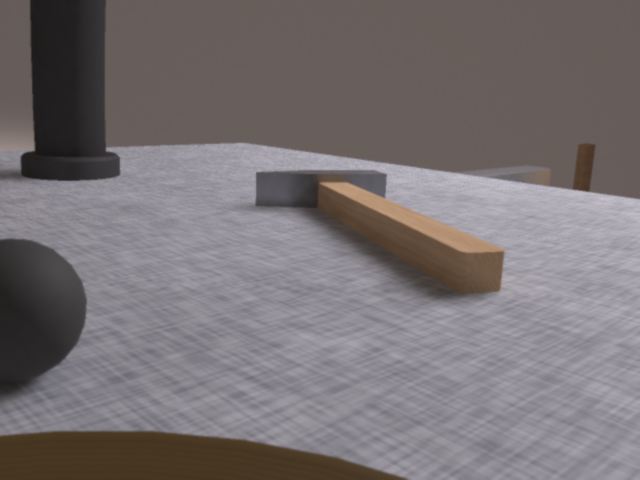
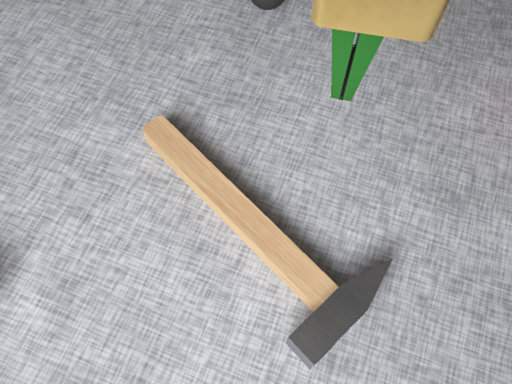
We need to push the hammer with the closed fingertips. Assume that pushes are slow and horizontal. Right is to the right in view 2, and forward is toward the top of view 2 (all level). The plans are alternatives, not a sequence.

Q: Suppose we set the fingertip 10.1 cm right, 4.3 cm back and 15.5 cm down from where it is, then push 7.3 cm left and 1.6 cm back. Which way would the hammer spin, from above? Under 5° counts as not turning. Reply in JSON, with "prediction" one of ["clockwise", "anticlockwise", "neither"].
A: {"prediction": "anticlockwise"}

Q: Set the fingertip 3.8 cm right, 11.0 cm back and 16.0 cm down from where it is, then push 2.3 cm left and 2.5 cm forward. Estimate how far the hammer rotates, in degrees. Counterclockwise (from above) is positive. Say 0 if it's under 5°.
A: 0

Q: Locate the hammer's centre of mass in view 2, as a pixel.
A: [322, 300]

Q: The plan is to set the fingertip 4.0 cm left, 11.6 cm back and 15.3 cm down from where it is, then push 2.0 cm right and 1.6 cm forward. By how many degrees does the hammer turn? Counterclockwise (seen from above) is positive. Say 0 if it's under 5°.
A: 0

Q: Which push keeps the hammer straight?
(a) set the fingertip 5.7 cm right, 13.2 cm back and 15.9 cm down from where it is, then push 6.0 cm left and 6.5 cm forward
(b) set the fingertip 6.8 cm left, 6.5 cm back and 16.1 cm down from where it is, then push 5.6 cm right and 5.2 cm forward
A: (a)
